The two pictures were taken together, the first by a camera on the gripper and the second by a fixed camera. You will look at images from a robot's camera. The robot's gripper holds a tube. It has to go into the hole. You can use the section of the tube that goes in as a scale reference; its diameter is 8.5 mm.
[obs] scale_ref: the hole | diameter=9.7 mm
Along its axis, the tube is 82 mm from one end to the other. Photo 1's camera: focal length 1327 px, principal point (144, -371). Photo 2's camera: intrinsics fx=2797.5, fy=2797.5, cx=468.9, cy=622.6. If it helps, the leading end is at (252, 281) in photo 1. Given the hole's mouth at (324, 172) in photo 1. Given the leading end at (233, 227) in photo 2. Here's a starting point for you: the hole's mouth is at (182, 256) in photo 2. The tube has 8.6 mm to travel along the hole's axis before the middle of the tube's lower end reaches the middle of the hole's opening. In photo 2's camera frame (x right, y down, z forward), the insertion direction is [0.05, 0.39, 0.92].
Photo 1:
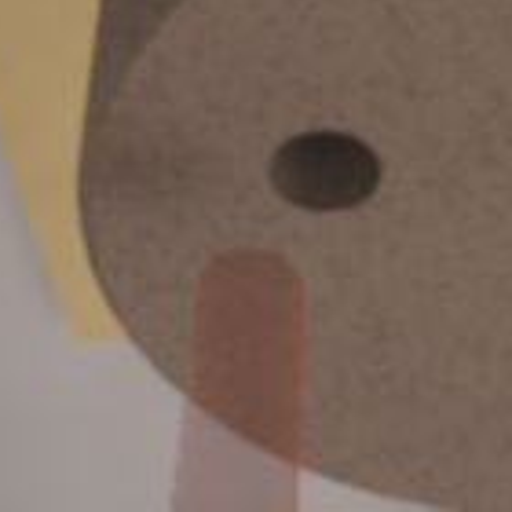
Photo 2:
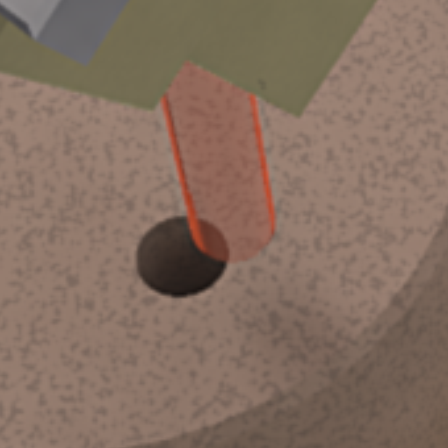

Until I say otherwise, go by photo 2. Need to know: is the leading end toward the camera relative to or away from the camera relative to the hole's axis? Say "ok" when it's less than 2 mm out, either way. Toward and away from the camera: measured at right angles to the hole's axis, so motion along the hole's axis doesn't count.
toward
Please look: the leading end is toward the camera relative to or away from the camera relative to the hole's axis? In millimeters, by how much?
toward, 3.4 mm
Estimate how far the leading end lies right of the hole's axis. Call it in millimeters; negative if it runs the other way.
+5.8
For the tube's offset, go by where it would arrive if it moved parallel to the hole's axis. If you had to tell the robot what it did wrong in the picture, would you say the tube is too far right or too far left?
I'd say it's too far right.
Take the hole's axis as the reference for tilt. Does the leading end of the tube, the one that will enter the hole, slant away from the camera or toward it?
away
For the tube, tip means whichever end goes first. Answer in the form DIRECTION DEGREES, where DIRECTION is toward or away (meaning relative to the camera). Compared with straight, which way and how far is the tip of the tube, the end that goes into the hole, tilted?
away 5
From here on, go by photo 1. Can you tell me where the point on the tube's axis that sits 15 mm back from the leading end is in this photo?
(237, 463)
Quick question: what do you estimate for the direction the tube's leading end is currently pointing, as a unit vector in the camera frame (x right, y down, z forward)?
[0.14, -0.41, 0.90]
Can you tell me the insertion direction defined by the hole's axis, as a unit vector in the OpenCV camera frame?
[0.06, -0.44, 0.89]
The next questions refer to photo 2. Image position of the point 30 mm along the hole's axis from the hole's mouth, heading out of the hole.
(136, 90)
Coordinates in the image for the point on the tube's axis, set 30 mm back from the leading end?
(203, 74)
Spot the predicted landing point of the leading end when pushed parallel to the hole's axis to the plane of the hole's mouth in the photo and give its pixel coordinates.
(244, 271)
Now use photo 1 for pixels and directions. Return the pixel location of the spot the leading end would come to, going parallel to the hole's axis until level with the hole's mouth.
(251, 193)
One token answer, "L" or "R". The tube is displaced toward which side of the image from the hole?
L
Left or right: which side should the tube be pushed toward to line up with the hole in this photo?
right
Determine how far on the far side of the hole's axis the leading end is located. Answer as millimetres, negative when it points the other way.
+2.5
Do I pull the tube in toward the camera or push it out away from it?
Pull it in toward the camera, 2.5 mm.
